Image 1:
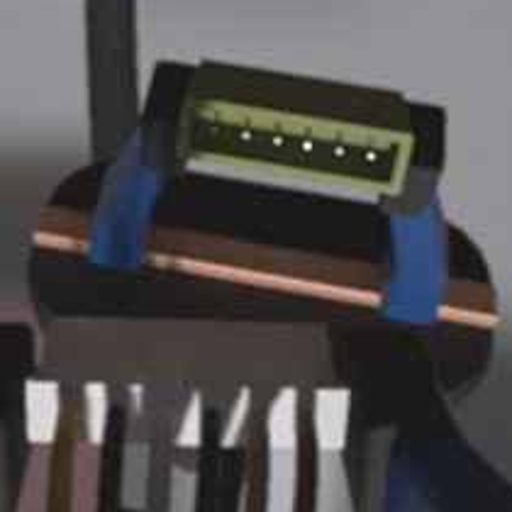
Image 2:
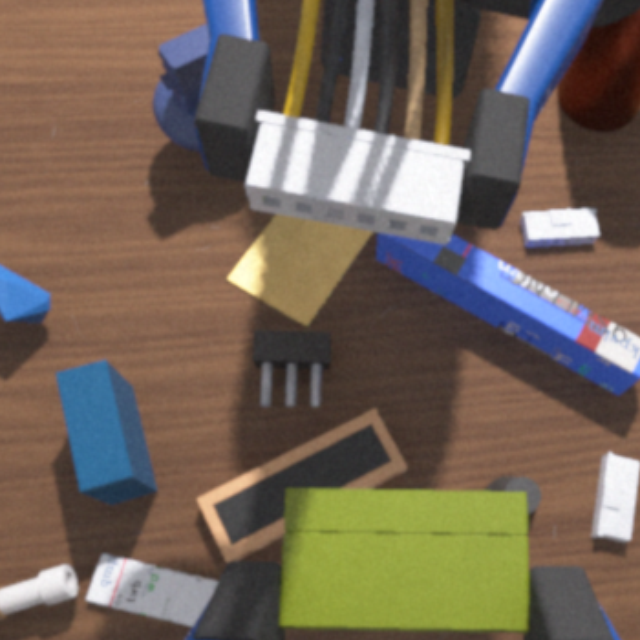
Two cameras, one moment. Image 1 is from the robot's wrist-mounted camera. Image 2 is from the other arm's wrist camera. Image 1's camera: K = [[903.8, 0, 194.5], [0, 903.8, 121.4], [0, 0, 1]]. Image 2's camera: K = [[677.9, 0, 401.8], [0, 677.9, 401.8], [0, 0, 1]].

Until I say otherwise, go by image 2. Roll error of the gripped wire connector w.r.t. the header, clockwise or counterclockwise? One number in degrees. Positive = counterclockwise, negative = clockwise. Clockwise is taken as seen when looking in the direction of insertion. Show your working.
Across its leading end, its midline runs from (247, 197) to (451, 234)
Matched to the header, that would run from (249, 203) to (453, 229)
So it's rolled about 6° counterclockwise
Final answer: +6
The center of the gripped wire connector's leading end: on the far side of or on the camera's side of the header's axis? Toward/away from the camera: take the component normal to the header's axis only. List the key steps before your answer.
Image 2: leading end at (350, 216), header at (406, 493)
Image 1: leading end at (188, 344), header at (292, 146)
Let g be the gap along the axis, d the offset away from image 2's camera, and s the offset to the right in image 2
s ≈ -11.8 mm
In image 2 it looks 51.8 mm out along the axis: 0.99 g - 0.1 d = 51.8
In image 1 it looks 29.8 mm out along the axis: 0.4 g - 0.92 d + 0.03 s = 29.8
Solving: g = 51.3 mm, d = -10.5 mm
Final answer: Camera's side
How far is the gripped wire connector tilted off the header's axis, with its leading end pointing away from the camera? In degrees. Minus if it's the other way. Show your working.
Leading end at (350, 216)
10 mm back along its center line: (359, 171)
If it were straight, that would be at (352, 169)
The difference has a component of 1.4 px away from the camera
At about 2.93 px/mm, that's 1.4 / 2.93 = 0.5 mm
Its back end leans asin(0.5 / 10) = 3° that way, so its leading end points towards the camera
Final answer: -3
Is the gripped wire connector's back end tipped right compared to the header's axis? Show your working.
Leading end at (350, 216)
10 mm back along its center line: (359, 171)
If it were straight, that would be at (352, 169)
The difference has a component of 6.8 px right
At about 5.2 px/mm, that's 6.8 / 5.2 = 1.3 mm
Its back end leans asin(1.3 / 10) = 7° that way, so its leading end points left
Final answer: Yes
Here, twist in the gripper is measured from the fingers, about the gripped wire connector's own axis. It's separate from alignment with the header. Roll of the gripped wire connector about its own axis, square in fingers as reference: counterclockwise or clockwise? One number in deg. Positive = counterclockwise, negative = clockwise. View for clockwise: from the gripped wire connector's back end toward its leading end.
-1
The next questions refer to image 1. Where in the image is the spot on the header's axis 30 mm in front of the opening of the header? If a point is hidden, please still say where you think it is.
(285, 221)
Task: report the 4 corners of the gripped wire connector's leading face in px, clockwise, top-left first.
(51, 315), (325, 323), (321, 373), (52, 366)
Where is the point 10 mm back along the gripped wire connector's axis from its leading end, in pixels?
(187, 387)
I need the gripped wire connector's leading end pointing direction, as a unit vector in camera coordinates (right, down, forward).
[0.00, -0.34, 0.94]
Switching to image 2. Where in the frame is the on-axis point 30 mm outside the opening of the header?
(408, 341)
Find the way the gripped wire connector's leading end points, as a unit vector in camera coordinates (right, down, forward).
[-0.14, 0.95, -0.28]
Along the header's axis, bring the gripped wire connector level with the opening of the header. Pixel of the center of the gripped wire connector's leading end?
(340, 486)
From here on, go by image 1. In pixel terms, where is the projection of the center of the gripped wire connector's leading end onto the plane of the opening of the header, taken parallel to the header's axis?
(225, 188)
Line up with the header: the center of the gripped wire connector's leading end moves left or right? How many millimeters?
11.3 mm right
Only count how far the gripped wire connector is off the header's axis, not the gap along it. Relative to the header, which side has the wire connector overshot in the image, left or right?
Left
